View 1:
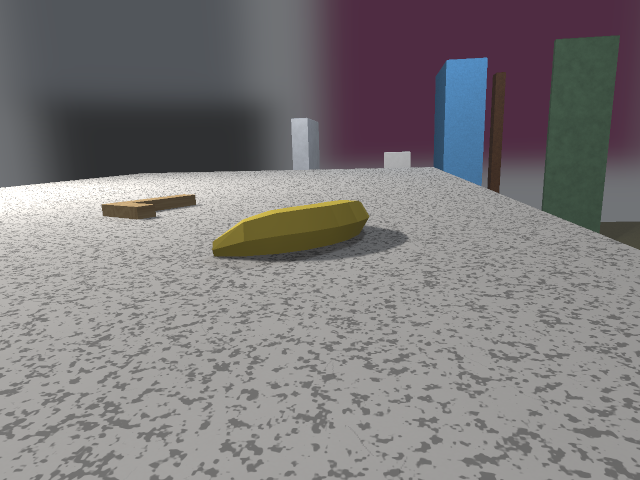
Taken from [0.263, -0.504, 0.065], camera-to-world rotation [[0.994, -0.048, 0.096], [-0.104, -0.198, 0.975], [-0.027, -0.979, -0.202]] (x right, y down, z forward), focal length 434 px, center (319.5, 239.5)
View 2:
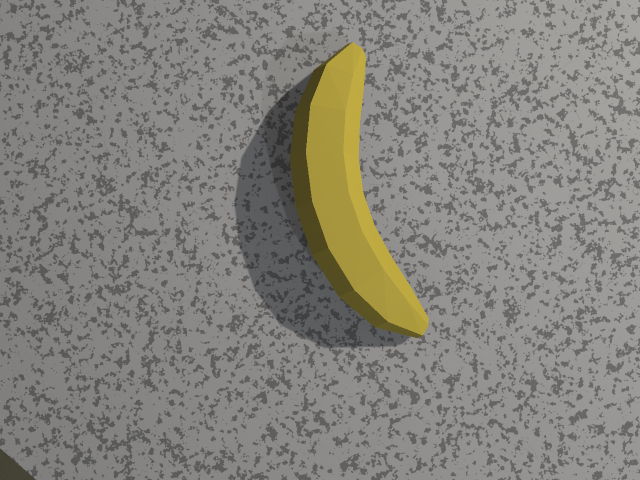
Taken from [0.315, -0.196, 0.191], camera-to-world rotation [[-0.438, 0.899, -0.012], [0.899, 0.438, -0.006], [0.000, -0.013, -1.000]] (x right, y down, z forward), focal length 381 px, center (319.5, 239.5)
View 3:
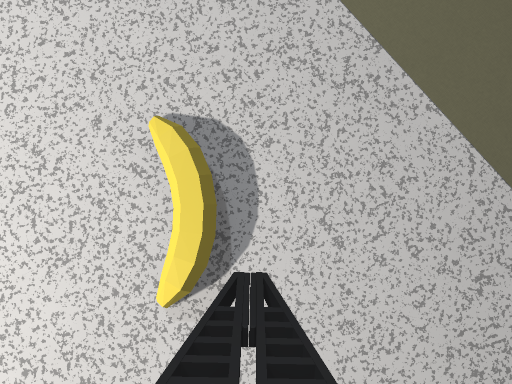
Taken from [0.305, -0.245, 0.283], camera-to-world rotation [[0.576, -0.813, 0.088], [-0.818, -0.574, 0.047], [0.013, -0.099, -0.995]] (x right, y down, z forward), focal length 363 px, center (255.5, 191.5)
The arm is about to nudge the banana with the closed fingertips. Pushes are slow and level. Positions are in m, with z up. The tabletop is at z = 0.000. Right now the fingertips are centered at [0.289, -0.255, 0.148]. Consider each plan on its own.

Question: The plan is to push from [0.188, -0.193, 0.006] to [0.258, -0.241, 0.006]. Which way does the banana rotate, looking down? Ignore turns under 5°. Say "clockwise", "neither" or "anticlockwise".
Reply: anticlockwise

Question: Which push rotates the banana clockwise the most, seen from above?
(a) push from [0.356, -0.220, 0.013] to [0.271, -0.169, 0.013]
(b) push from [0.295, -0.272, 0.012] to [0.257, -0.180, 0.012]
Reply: (b)

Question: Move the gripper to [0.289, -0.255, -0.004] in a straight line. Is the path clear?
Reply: No.
